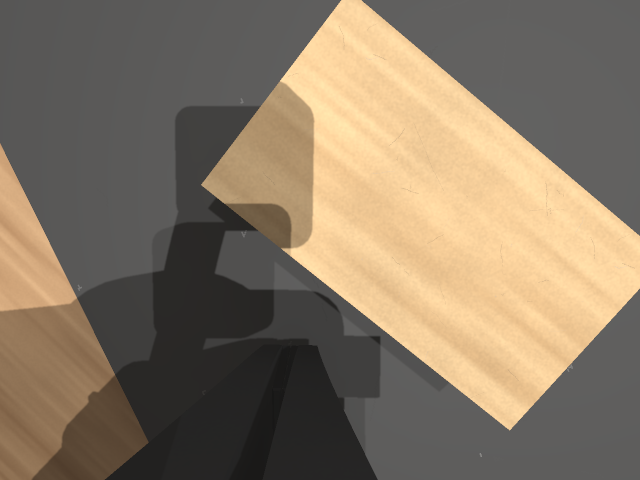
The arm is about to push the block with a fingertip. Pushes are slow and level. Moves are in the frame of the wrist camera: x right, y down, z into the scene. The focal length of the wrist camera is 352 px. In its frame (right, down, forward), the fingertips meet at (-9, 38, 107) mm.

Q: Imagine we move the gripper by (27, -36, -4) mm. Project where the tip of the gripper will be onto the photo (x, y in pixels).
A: (382, 249)

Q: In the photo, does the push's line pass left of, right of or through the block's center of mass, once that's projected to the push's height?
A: Through it

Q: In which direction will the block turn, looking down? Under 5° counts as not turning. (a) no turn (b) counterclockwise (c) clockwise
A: a
